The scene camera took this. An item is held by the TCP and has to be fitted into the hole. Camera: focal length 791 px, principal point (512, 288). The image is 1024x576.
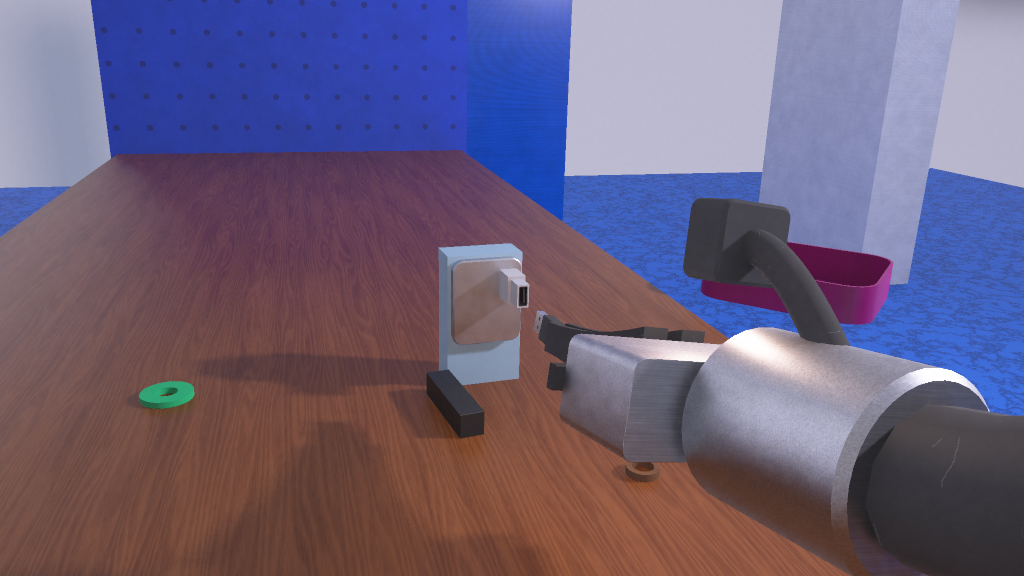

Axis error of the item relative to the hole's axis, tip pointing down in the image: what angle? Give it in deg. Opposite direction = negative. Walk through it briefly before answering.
Tip at (538, 320)
10 mm back along its center line: (544, 325)
If it were straight, that would be at (544, 325)
The difference has a component of 0.2 px down in the image
At about 1.57 px/mm, that's 0.2 / 1.57 = 0.1 mm
Its rear end leans asin(0.1 / 10) = 1° that way, so its tip points up in the image
=> -1
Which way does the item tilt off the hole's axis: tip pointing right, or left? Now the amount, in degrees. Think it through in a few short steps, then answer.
Tip at (538, 320)
10 mm back along its center line: (544, 325)
If it were straight, that would be at (544, 325)
The difference has a component of 0.4 px right
At about 1.58 px/mm, that's 0.4 / 1.58 = 0.3 mm
Its rear end leans asin(0.3 / 10) = 2° that way, so its tip points left
=> 2 degrees left
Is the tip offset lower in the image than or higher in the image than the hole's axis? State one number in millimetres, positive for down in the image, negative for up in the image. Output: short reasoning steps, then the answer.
Tip at (538, 320), hole at (523, 296)
Gap along the axis ≈ 36.8 mm
Pushed straight in, it lands at (518, 301)
Its miss has a component of 4.4 px down in the image
Scale that way ≈ 1.46 px/mm
Offset = 4.4 / 1.46 = 3.0 mm
=> 3.0
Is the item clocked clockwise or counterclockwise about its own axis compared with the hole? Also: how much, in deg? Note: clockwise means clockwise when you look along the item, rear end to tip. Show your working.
Across its tip, its midline runs from (536, 329) to (540, 310)
Matched to the hole, that would run from (538, 329) to (538, 310)
So it's rolled about 11° clockwise
=> 11 degrees clockwise
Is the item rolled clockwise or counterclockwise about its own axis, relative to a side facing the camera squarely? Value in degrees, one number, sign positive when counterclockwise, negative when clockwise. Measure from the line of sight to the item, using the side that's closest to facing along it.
33
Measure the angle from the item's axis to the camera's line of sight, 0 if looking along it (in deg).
30
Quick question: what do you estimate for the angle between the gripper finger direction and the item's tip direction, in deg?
11
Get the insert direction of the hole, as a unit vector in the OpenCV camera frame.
[-0.32, -0.29, 0.90]
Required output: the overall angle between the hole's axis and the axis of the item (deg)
2
